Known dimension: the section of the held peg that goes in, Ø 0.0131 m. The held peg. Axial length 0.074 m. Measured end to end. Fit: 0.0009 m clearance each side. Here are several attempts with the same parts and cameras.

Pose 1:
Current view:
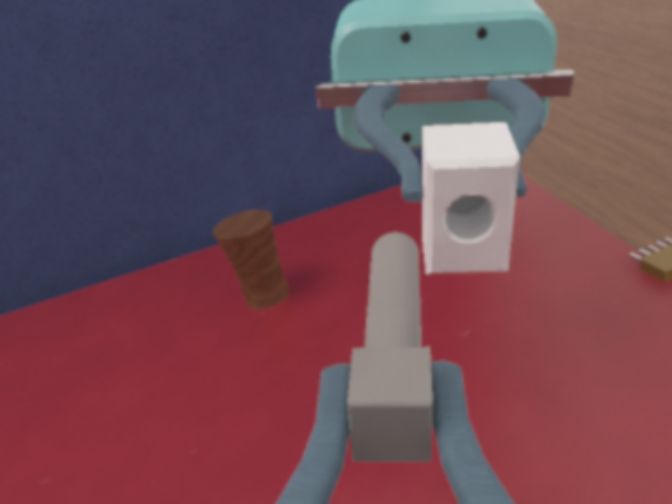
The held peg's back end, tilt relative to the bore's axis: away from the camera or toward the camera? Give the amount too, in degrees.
0°

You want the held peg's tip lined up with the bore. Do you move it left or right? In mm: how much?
Right, 23.0 mm

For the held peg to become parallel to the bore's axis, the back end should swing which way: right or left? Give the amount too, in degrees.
Right, 1°

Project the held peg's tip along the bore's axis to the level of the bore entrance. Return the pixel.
[394, 219]

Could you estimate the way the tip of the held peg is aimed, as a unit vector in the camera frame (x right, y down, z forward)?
[0.05, -0.64, 0.77]

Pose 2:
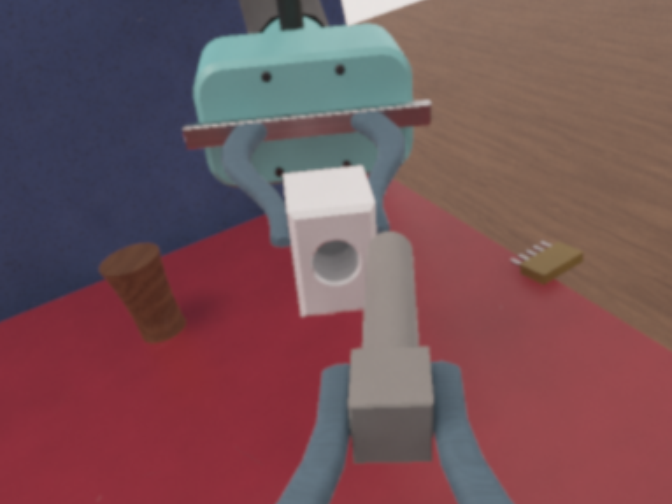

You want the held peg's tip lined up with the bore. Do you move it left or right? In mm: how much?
Left, 16.2 mm

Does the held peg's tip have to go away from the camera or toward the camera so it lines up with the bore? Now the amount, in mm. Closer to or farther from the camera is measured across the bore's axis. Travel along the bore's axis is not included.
Away, 10.1 mm

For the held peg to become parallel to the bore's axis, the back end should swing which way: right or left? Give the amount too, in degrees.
Right, 9°

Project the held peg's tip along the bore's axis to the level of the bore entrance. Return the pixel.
[378, 221]

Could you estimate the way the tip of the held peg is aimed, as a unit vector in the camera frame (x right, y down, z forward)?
[0.03, -0.64, 0.77]

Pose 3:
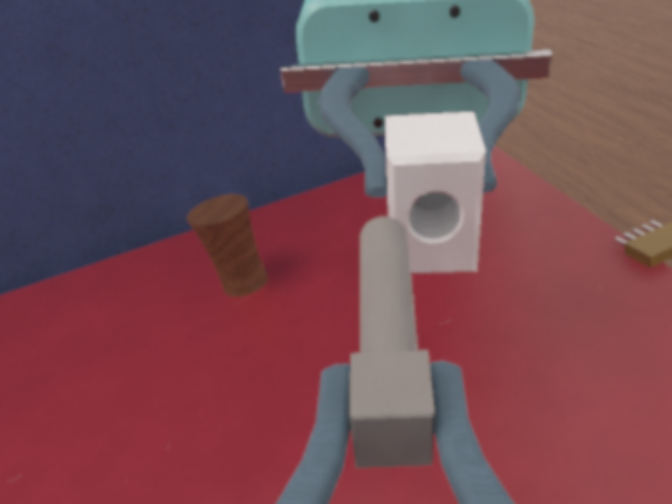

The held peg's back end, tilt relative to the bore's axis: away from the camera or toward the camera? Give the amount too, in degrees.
Away, 4°

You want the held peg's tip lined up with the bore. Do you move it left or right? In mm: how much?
Right, 14.8 mm

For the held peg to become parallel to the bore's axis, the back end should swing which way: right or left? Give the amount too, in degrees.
Left, 1°

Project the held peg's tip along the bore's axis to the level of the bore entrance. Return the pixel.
[383, 220]

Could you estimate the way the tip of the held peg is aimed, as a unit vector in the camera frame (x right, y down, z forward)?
[0.00, -0.71, 0.70]

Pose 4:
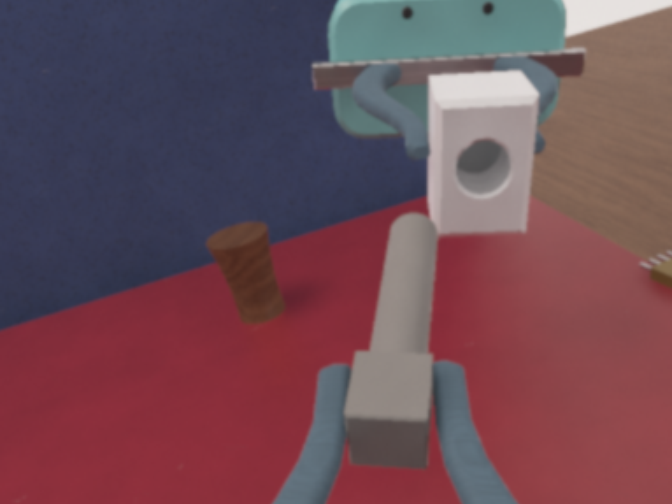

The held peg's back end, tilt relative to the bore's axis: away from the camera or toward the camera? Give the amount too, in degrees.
Away, 9°

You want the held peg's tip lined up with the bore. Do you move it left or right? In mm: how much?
Right, 22.1 mm

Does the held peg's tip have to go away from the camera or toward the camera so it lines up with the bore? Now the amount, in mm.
Toward, 9.6 mm

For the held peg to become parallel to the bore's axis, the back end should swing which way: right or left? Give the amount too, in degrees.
Right, 8°

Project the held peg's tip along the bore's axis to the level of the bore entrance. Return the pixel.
[413, 221]

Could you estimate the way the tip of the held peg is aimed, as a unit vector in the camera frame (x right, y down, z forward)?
[0.13, -0.72, 0.68]
